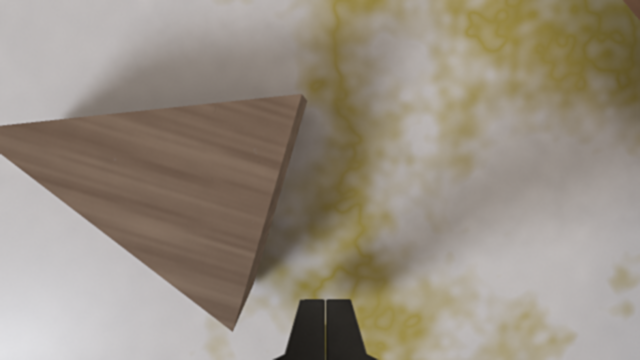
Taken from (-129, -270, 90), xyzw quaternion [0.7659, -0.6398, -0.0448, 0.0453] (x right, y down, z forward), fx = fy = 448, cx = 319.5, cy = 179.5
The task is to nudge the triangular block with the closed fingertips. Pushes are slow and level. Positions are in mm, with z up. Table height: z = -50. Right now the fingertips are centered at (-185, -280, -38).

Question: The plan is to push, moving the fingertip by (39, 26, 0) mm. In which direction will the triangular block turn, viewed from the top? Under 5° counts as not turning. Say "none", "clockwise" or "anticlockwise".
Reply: anticlockwise
